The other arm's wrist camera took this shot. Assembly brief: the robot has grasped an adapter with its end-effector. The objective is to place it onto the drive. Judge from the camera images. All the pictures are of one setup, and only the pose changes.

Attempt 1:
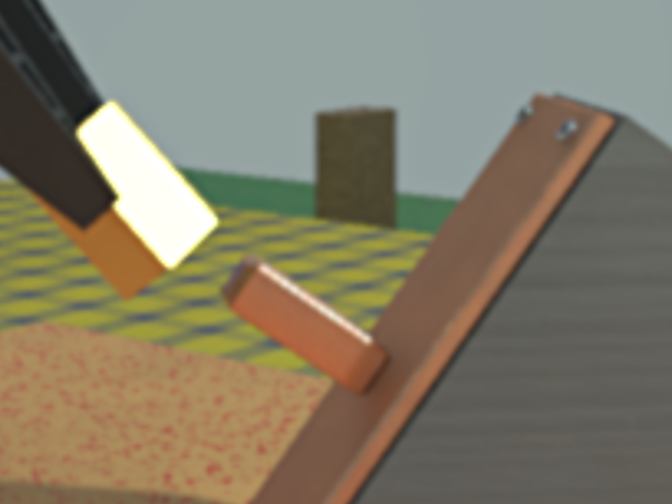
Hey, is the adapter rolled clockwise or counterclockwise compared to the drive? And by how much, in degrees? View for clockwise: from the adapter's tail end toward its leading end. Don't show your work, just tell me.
clockwise, 1°
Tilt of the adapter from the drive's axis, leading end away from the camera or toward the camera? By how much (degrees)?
toward, 3°
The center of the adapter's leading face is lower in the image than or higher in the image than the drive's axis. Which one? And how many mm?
lower, 3 mm
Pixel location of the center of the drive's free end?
(234, 276)
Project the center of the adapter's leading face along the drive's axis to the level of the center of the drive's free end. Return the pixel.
(224, 293)
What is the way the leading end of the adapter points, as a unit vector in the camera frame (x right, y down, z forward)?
[0.66, 0.75, 0.05]

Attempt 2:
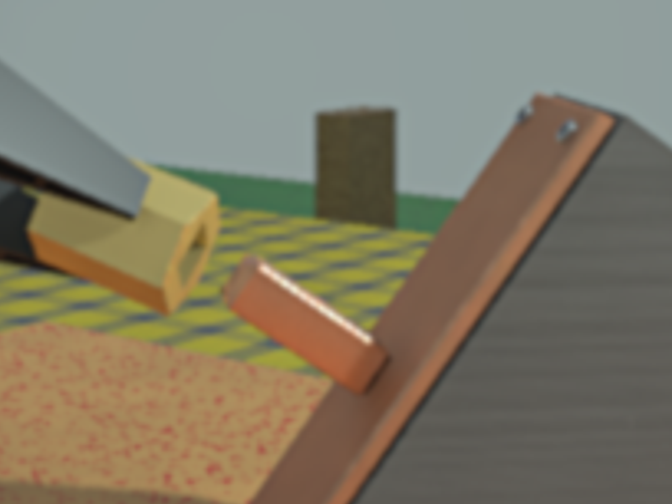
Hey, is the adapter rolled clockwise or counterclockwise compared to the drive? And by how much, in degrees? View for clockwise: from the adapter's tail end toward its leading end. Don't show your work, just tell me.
counterclockwise, 28°
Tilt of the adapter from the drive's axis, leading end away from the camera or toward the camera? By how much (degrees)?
toward, 25°
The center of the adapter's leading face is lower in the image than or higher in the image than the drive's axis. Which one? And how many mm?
lower, 1 mm
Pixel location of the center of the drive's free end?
(234, 276)
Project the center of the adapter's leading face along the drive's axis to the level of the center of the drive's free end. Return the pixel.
(226, 278)
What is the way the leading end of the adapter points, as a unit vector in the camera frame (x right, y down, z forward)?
[0.90, 0.35, -0.27]

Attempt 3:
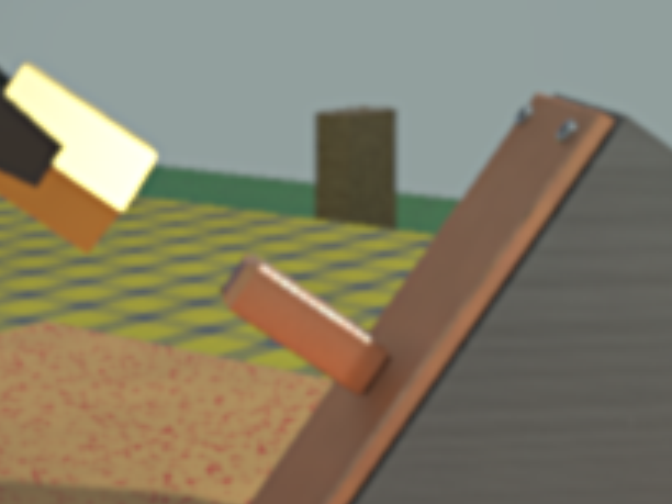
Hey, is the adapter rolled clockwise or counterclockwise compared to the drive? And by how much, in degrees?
0°
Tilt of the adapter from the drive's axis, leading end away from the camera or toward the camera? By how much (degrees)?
0°
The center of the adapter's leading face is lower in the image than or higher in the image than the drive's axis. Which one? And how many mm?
0 mm
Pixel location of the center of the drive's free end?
(234, 276)
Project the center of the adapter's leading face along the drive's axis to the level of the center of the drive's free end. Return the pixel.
(234, 276)
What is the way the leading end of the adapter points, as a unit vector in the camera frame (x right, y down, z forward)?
[0.81, 0.57, 0.14]

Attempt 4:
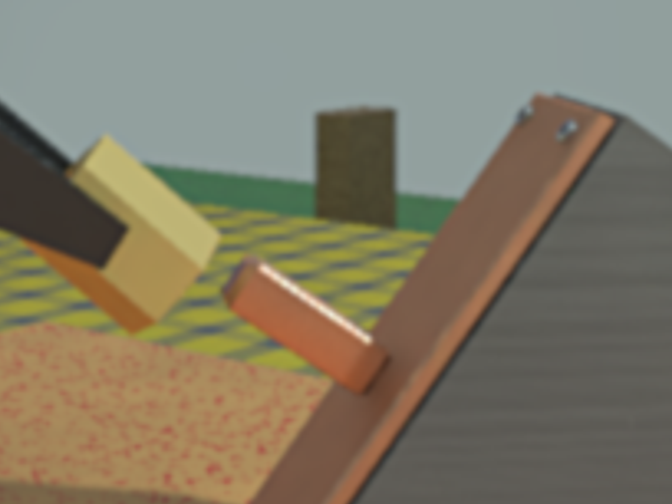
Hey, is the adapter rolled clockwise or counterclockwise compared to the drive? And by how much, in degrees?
clockwise, 29°
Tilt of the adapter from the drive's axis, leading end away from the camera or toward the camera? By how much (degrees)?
0°
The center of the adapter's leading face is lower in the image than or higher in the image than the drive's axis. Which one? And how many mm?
lower, 7 mm
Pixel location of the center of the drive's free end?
(234, 276)
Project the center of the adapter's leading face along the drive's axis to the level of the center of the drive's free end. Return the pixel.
(211, 309)
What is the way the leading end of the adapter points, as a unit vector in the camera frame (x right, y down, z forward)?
[0.74, 0.66, 0.12]

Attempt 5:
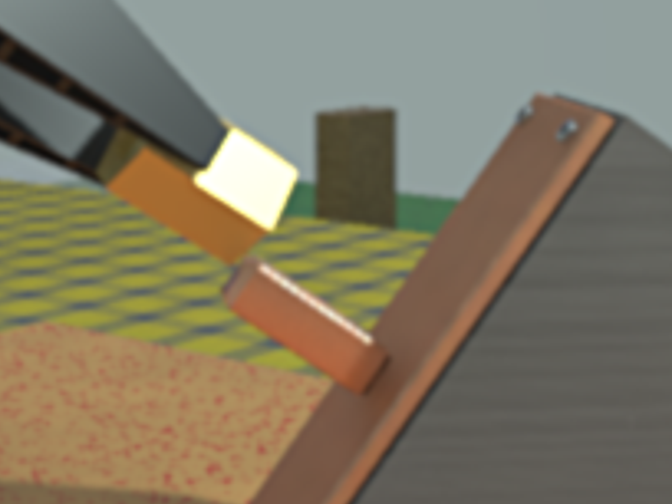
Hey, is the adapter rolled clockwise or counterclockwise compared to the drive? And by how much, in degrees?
clockwise, 2°
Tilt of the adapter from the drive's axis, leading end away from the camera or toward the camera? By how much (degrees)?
away, 9°
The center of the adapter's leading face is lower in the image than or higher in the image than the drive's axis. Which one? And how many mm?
higher, 12 mm
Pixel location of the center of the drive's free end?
(234, 276)
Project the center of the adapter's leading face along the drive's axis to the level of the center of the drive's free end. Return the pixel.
(265, 217)
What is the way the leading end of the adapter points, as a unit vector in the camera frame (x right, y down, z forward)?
[0.79, 0.54, 0.29]

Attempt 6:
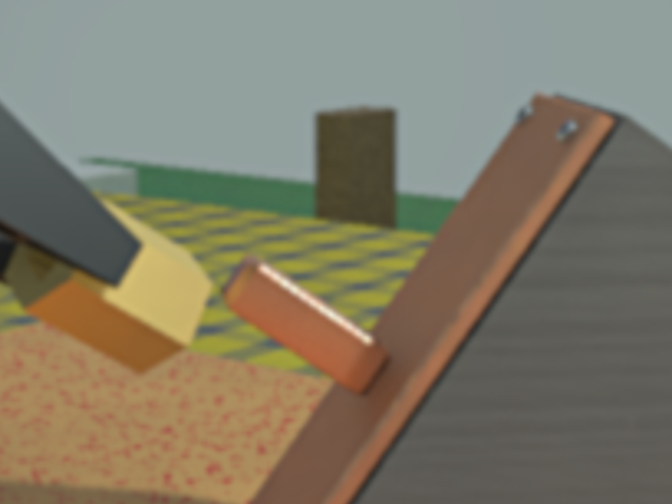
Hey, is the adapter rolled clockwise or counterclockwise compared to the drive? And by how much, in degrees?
clockwise, 4°
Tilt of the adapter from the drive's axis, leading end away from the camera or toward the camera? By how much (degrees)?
away, 24°
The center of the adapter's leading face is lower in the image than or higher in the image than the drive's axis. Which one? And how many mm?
lower, 12 mm
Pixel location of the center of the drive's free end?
(234, 276)
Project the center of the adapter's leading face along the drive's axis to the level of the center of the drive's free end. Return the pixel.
(193, 331)
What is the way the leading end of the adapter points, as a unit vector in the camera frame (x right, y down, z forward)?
[0.68, 0.50, 0.54]

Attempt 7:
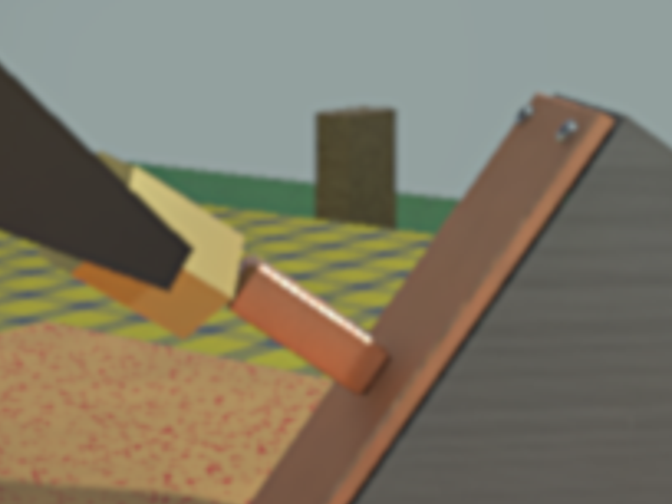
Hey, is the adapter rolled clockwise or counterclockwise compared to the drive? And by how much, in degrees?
counterclockwise, 10°
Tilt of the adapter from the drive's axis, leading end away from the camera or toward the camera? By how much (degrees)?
away, 27°
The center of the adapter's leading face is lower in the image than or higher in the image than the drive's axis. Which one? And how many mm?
lower, 4 mm
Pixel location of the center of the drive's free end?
(234, 276)
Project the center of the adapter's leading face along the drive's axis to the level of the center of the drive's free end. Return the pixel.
(221, 295)
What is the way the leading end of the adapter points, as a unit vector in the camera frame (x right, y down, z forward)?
[0.66, 0.49, 0.57]

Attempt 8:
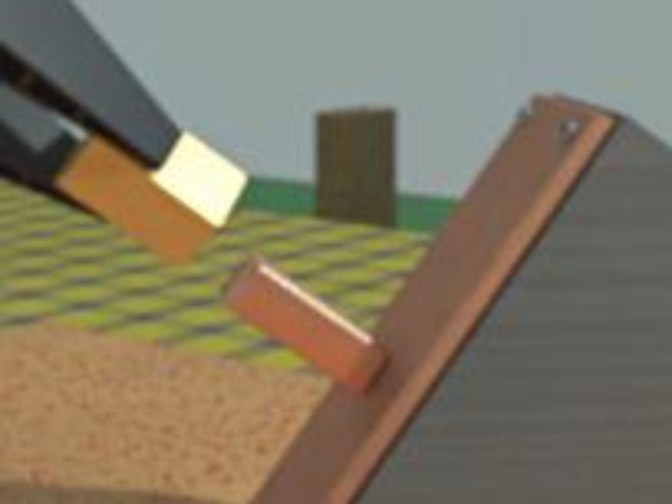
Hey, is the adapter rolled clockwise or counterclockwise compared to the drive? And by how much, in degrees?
counterclockwise, 9°
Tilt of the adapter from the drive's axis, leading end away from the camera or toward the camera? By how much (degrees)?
0°
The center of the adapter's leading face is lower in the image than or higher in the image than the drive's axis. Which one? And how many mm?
higher, 5 mm
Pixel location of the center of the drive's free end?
(234, 276)
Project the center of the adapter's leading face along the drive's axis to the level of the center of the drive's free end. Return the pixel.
(238, 242)
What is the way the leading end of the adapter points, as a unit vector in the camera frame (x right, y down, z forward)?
[0.80, 0.59, 0.14]
